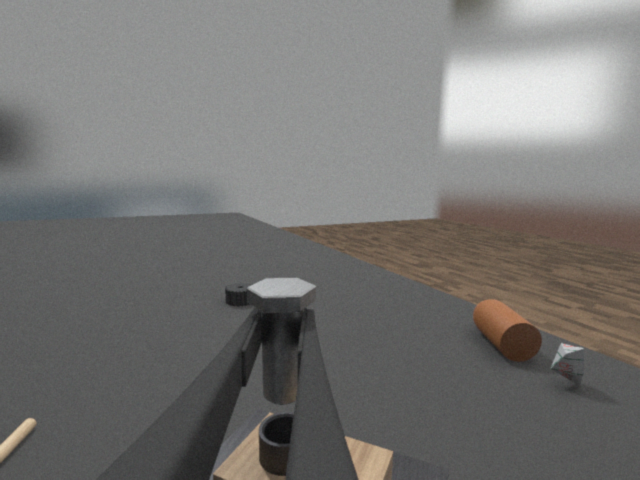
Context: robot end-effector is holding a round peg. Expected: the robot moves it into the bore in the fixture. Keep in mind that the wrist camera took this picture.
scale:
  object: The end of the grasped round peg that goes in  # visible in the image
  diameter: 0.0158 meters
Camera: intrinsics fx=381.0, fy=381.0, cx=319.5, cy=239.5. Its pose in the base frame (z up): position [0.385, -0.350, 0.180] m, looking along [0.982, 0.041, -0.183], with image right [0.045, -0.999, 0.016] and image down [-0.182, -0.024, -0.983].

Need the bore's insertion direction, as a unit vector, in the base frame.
[0.00, 0.00, -1.00]

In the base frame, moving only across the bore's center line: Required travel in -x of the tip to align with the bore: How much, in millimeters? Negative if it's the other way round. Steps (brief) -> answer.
Move right ≈ 0.7 mm, along [0.14, -0.99, 0.00]
Move away from the camera ≈ -4.9 mm, along [0.99, 0.14, 0.00]
x: 0.7 × 0.14 + -4.9 × 0.99 = -4.8 mm
So: 4.8

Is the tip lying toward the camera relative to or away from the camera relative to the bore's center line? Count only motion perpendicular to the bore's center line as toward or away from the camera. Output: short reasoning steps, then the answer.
Tip at (283, 394), bore at (284, 428)
Gap along the axis ≈ 11.2 mm
Pushed straight in, it lands at (283, 419)
Its miss has a component of 8.2 px away from the camera
Scale that way ≈ 1.66 px/mm
Offset = 8.2 / 1.66 = 4.9 mm
So: Away

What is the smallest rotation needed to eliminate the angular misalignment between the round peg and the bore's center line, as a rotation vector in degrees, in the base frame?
[1, 0, 0]

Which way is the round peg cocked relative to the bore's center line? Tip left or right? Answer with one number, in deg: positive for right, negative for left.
1

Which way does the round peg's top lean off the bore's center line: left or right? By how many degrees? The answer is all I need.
Left, 1°

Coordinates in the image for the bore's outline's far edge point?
(284, 414)

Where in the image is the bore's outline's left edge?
(264, 429)

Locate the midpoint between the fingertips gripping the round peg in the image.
(283, 321)

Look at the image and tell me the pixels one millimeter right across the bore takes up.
2.6

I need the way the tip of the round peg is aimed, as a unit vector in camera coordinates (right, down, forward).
[-0.01, 0.98, 0.18]

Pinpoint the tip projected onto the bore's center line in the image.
(284, 401)
